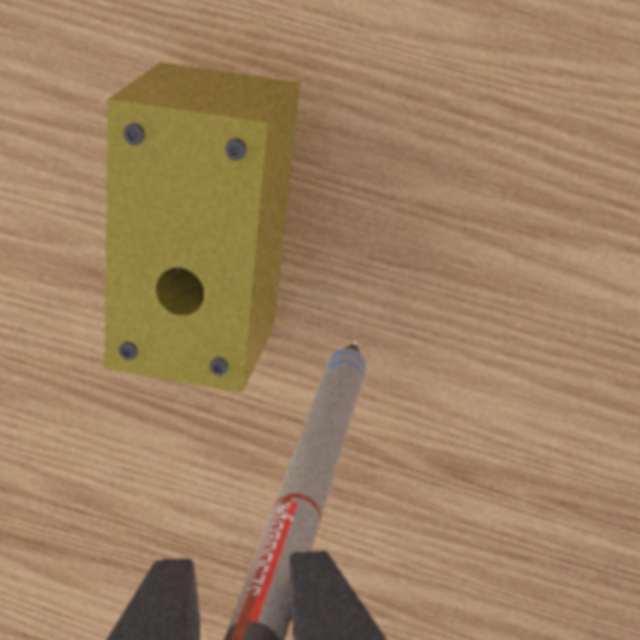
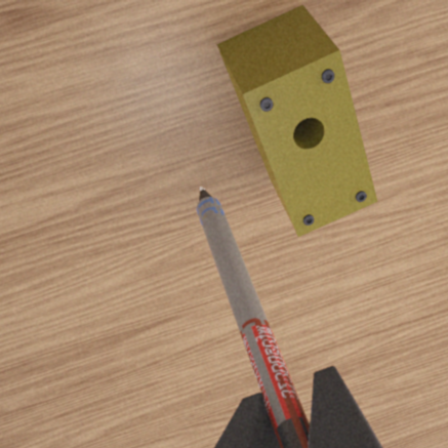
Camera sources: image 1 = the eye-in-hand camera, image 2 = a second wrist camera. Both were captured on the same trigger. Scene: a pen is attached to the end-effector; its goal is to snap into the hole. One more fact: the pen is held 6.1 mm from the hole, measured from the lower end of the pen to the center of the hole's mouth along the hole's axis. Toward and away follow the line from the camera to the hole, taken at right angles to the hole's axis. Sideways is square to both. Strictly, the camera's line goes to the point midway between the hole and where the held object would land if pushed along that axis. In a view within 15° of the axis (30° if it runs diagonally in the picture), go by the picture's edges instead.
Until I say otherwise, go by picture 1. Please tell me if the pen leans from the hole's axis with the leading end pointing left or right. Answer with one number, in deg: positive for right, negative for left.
0
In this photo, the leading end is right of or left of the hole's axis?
right
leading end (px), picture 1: (354, 343)
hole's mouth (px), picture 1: (180, 291)
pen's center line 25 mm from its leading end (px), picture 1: (336, 396)
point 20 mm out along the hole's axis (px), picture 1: (154, 328)
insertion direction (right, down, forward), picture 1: [0.19, -0.56, 0.81]
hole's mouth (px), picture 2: (308, 133)
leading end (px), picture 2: (201, 187)
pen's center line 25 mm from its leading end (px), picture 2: (218, 233)
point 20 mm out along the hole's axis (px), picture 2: (328, 165)
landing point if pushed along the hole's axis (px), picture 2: (197, 177)
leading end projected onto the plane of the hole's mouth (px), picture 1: (358, 331)
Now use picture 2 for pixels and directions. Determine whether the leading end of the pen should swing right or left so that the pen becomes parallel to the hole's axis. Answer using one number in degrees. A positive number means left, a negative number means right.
-1
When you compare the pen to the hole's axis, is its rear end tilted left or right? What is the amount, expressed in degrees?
1° right
